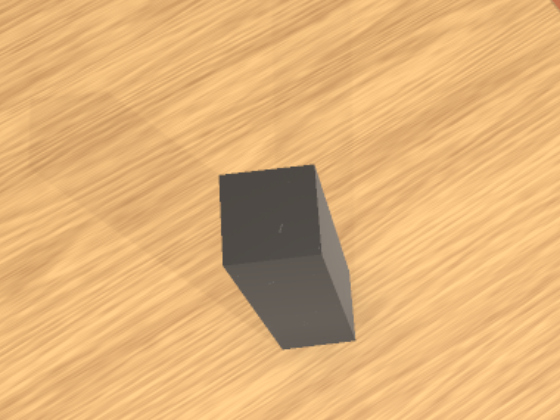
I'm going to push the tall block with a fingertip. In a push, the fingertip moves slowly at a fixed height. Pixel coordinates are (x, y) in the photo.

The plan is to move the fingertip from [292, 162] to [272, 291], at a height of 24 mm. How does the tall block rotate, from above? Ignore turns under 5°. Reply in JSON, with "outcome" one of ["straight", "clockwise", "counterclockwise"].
{"outcome": "counterclockwise"}
